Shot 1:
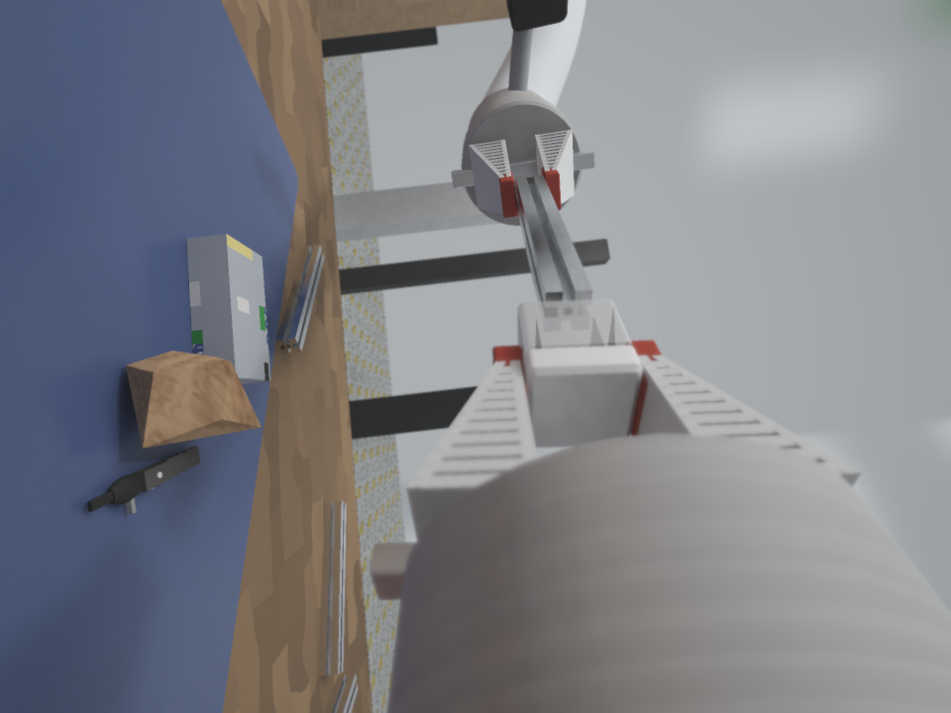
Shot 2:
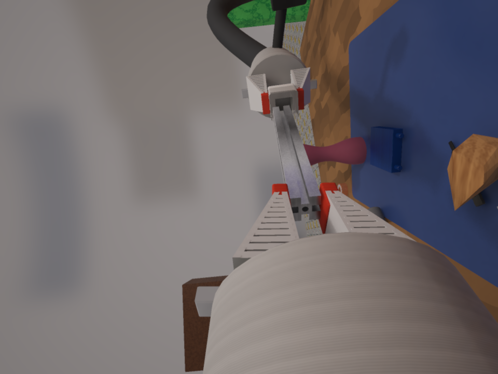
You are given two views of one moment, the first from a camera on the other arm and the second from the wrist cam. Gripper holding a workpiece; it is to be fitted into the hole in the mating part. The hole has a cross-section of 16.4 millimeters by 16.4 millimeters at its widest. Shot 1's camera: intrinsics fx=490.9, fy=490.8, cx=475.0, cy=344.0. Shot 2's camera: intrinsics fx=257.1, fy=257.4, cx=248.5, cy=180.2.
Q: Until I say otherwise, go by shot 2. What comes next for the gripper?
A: Move the workpiece 4.4 mm right. Then guide it straight in.
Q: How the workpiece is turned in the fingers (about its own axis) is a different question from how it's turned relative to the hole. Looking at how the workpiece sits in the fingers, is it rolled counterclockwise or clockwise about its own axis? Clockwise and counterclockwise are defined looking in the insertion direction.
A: Counterclockwise
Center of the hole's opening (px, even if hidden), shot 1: (563, 339)
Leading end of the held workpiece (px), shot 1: (568, 311)
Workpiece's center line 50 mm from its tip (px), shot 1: (548, 249)
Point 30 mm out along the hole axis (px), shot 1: (550, 290)
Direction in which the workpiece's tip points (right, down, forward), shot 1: [0.01, 0.56, -0.83]
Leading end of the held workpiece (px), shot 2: (281, 114)
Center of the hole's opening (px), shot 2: (284, 106)
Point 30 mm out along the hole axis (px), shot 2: (287, 117)
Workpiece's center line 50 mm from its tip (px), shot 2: (287, 137)
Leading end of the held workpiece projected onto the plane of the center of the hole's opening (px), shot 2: (279, 108)
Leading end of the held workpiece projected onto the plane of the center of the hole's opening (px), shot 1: (577, 342)
